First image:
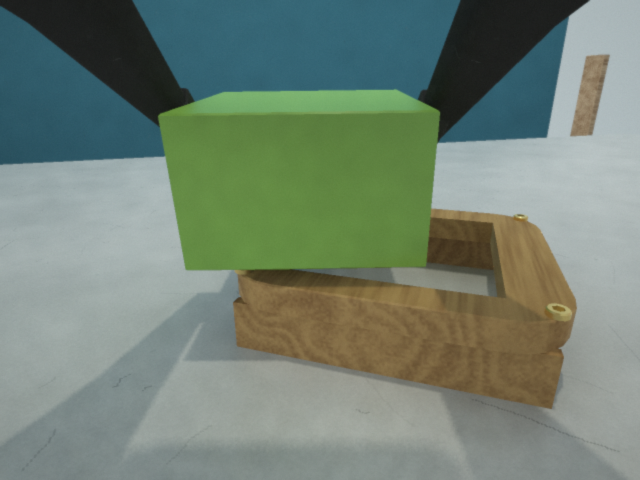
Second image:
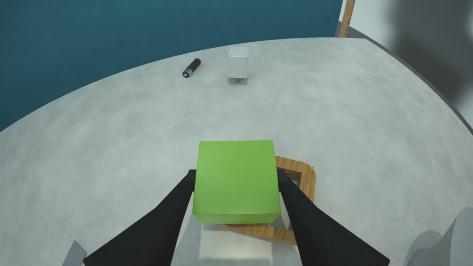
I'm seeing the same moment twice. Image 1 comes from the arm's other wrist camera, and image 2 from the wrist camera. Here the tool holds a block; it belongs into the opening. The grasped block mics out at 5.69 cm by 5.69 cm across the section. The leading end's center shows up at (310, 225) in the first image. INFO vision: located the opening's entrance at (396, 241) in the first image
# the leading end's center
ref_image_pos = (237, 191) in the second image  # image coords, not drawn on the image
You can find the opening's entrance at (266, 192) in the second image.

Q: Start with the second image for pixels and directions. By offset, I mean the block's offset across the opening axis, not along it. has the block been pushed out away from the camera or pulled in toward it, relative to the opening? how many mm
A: pulled in toward the camera, 6 mm
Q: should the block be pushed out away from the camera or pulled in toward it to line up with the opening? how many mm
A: pushed out away from the camera, 6 mm
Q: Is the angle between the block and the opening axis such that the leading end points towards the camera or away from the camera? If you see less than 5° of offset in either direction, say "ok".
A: ok
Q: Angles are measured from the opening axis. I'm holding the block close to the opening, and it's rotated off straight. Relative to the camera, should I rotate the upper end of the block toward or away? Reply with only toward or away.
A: away
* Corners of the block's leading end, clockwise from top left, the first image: (235, 197), (392, 194), (425, 268), (185, 271)
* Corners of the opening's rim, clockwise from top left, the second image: (244, 158), (302, 172), (292, 230), (224, 213)
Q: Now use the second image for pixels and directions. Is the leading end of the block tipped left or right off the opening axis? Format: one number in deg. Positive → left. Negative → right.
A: 0
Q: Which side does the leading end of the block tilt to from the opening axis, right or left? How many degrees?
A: 0°
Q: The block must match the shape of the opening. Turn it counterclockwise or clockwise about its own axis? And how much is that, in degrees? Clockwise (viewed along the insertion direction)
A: 18° clockwise
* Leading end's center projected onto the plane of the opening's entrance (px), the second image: (237, 193)
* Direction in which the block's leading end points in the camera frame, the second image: [0.02, 0.60, 0.80]
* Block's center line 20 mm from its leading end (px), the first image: (308, 158)
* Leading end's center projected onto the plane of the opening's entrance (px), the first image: (310, 242)
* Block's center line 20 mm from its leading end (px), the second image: (236, 182)
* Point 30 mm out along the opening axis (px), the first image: (403, 141)
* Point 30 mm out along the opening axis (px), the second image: (272, 177)
